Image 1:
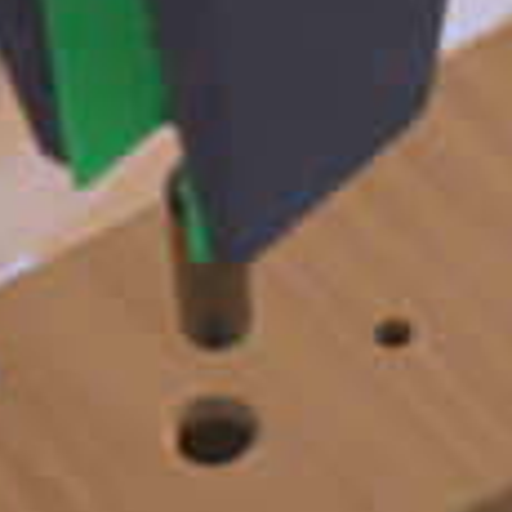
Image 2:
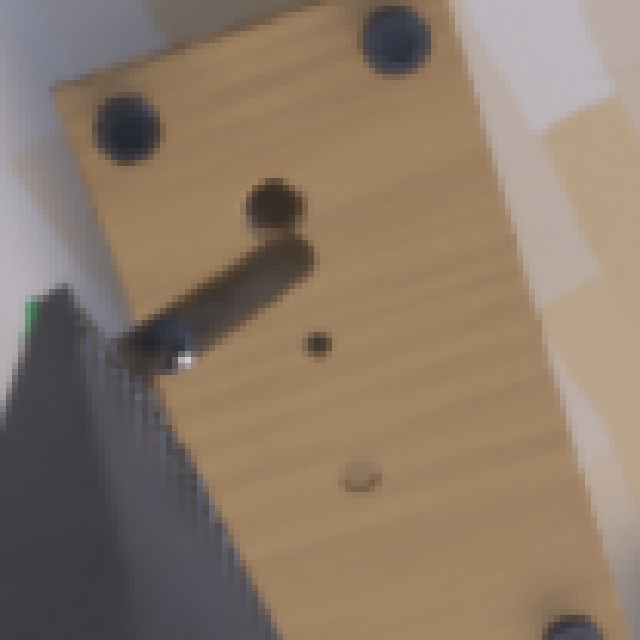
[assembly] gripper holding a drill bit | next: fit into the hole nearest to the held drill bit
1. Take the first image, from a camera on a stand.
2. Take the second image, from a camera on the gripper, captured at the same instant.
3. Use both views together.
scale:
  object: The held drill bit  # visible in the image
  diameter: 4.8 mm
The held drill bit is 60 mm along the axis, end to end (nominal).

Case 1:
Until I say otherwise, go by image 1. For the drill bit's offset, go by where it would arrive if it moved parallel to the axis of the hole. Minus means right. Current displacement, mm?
-1.0 mm

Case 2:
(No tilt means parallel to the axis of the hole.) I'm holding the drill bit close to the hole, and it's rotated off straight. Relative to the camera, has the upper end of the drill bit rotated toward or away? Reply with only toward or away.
toward

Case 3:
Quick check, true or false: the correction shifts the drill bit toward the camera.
True

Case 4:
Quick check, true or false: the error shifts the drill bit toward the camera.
False

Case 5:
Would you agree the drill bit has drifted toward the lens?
No
